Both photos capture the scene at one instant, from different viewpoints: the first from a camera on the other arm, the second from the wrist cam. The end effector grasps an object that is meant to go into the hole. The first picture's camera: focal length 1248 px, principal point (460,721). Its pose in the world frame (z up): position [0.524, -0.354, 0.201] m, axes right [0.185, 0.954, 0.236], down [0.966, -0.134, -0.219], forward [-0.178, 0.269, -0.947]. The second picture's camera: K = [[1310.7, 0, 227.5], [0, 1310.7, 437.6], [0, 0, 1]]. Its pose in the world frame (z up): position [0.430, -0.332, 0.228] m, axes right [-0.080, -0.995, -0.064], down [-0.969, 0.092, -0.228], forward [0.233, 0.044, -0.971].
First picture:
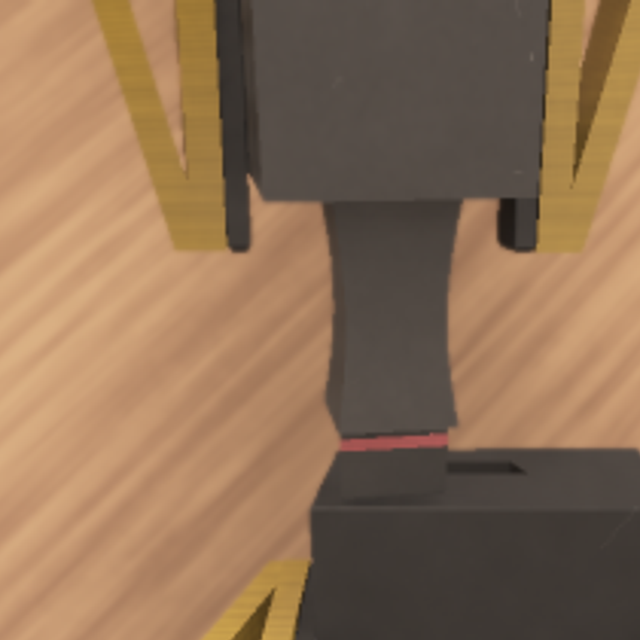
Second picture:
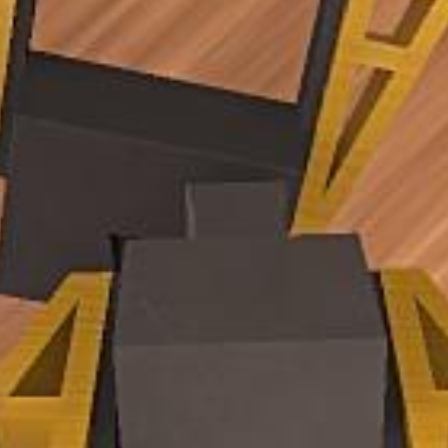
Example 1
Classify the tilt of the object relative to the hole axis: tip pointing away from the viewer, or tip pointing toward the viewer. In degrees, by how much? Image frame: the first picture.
Away, 8°

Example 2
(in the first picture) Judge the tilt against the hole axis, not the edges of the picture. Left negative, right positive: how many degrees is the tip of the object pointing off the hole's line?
-2°

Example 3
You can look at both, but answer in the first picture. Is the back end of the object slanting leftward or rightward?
It slants rightward.

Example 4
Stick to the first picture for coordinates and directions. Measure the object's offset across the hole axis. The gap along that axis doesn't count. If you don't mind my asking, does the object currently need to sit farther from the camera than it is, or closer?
farther

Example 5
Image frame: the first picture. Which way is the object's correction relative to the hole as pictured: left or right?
Right

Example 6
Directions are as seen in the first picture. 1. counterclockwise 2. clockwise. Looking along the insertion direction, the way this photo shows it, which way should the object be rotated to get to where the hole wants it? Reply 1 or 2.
2

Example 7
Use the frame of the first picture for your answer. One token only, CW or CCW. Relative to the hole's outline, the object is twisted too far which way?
CCW
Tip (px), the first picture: (390,487)
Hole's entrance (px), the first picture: (473,467)
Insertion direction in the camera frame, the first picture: [0.01, 0.90, 0.43]
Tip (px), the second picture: (235,199)
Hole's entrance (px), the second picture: (151,260)
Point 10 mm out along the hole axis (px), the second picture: (149,312)
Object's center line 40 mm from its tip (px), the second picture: (249,393)
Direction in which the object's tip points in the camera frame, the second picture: [-0.02, -0.53, 0.85]
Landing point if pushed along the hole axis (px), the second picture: (235,197)
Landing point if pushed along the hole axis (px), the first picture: (390,493)
